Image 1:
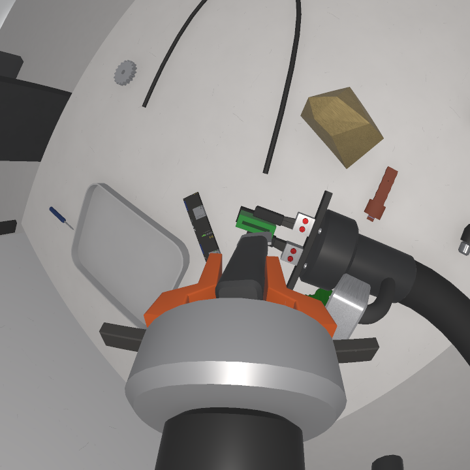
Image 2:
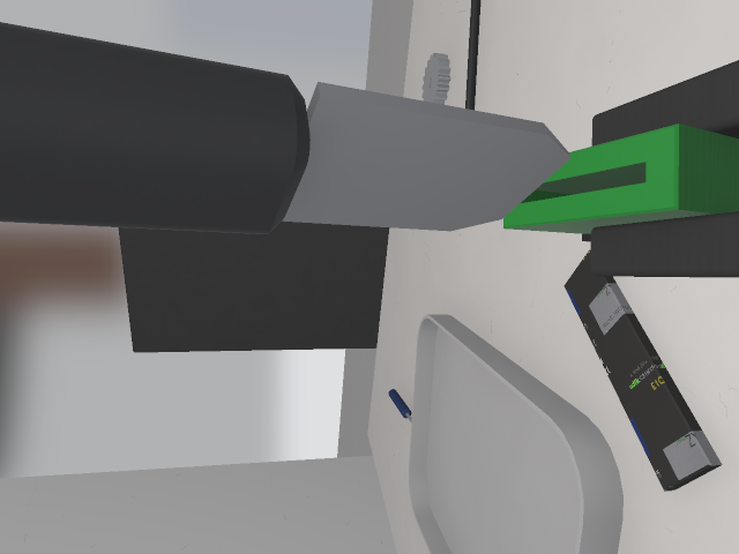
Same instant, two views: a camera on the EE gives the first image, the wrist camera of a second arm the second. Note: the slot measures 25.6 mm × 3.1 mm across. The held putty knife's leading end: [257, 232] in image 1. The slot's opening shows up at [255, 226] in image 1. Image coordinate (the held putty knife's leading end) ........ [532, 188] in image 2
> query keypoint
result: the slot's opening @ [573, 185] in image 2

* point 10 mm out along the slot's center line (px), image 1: [255, 229]
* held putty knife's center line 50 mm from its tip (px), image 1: [252, 249]
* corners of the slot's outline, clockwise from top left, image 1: [242, 220], [270, 230], [268, 233], [241, 223]
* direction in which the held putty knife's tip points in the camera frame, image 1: [0.14, -0.21, 0.97]
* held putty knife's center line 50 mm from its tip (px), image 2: [193, 151]
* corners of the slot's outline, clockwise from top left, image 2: [518, 187], [646, 161], [645, 182], [518, 203]
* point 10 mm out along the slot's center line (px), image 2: [531, 179]
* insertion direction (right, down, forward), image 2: [0.89, 0.00, 0.46]
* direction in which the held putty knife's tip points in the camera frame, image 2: [0.91, 0.01, 0.40]
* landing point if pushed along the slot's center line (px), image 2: [584, 195]
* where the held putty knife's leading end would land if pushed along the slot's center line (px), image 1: [257, 229]

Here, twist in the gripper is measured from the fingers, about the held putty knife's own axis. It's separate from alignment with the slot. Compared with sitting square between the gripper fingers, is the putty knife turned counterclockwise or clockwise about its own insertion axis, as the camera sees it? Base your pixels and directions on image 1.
Counterclockwise

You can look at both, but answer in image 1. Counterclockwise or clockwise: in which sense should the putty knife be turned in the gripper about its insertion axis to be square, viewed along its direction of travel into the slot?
Clockwise

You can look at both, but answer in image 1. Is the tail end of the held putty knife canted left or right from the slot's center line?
left

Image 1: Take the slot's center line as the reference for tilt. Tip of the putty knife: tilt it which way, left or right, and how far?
3° to the left

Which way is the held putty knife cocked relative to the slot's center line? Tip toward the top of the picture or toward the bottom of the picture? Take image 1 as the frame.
down

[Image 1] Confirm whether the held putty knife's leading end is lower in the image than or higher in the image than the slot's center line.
lower

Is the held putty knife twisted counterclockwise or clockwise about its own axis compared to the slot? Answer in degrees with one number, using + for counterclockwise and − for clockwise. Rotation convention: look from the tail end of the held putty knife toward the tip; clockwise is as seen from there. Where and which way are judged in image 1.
26

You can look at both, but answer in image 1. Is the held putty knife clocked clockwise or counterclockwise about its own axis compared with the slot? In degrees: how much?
counterclockwise, 26°

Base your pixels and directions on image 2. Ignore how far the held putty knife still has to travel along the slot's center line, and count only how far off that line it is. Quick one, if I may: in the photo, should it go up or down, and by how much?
Up, 1.4 mm
